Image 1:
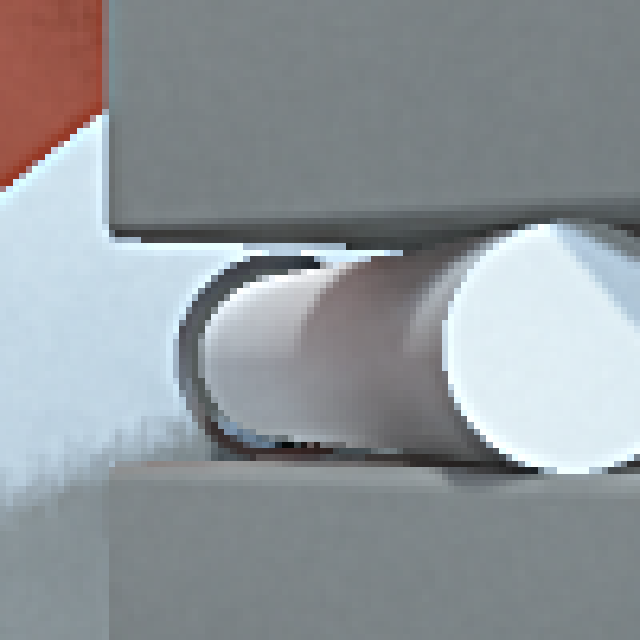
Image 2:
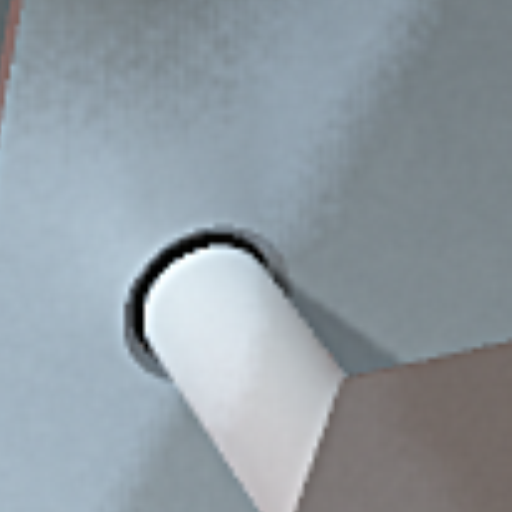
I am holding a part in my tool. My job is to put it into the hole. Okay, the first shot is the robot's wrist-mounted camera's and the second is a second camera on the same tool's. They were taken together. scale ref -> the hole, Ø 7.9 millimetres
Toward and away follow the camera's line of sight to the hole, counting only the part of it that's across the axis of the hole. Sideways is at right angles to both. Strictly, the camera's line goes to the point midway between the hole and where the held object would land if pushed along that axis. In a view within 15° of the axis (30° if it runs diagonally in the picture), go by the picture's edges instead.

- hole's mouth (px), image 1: (281, 358)
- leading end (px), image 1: (282, 357)
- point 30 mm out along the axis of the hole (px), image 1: (410, 354)
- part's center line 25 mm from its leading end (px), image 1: (385, 353)
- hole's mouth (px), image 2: (206, 306)
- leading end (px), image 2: (207, 307)
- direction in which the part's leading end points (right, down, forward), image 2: [-0.21, -0.61, 0.76]
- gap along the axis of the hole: 0.2 mm
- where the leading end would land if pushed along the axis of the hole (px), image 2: (206, 306)
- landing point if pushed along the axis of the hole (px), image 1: (281, 357)
